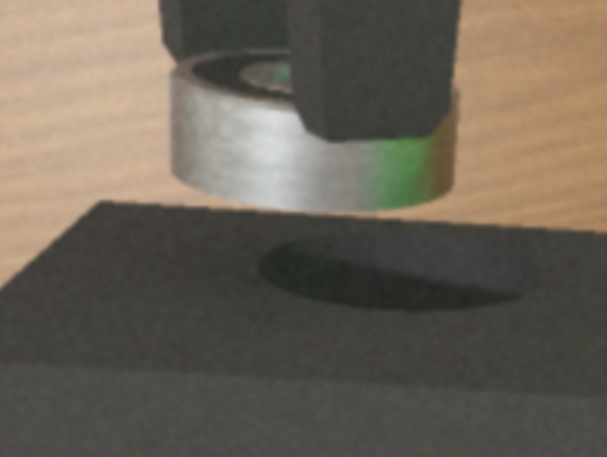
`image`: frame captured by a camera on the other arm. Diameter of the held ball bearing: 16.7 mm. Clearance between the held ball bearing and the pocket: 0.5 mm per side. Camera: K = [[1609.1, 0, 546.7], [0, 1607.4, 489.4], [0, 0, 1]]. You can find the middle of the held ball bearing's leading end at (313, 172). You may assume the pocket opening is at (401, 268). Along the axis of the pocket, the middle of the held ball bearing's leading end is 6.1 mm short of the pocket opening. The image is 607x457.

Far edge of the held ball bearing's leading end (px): (317, 139)
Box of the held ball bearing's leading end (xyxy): [170, 137, 453, 212]
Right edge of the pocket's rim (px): (542, 273)
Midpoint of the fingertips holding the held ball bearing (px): (294, 101)
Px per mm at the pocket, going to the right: 16.1
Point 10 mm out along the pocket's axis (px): (405, 106)
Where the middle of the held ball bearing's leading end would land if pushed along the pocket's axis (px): (313, 271)

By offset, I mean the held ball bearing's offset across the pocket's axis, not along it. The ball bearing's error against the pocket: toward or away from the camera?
Toward

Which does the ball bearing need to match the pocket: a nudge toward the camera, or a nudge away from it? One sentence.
It needs a nudge away from the camera.

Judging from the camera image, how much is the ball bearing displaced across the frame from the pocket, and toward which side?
5.4 mm toward the left

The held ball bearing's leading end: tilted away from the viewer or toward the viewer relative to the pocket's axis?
Away

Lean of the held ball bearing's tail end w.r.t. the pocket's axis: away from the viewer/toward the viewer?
Toward

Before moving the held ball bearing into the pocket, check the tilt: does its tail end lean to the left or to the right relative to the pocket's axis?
Right
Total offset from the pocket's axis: 5.5 mm
